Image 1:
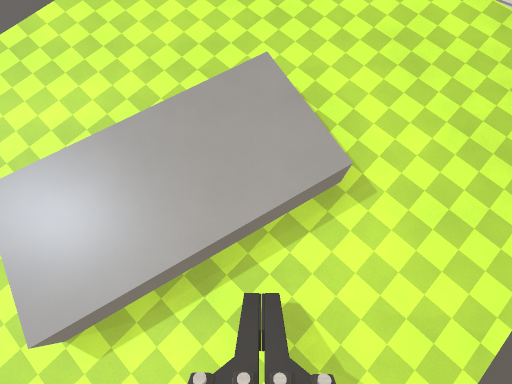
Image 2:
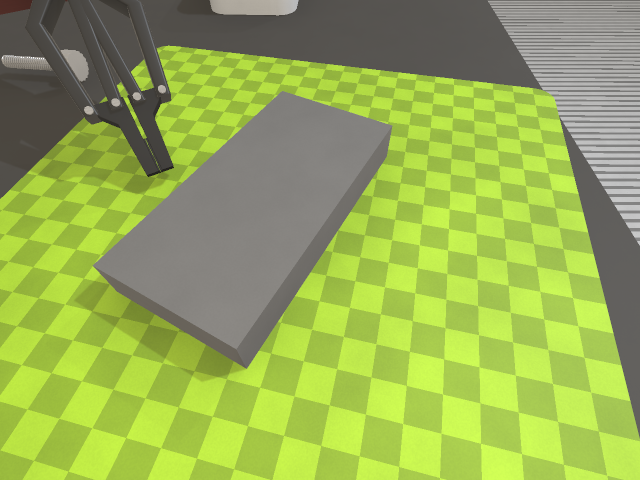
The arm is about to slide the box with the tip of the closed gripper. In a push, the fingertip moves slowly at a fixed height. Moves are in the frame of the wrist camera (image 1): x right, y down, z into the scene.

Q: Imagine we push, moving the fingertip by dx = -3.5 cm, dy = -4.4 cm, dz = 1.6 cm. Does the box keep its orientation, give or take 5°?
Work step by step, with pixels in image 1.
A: The push goes from (261, 303) to (196, 211).
In image 1, it goes mostly up.
The center of mass is at (174, 184).
The push's line passes through the center of mass.
Pushing up, through the center of mass, slides it with almost no turn.
Answer: Yes

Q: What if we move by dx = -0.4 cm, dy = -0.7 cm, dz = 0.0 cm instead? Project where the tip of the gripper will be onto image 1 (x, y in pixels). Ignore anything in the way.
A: (253, 288)
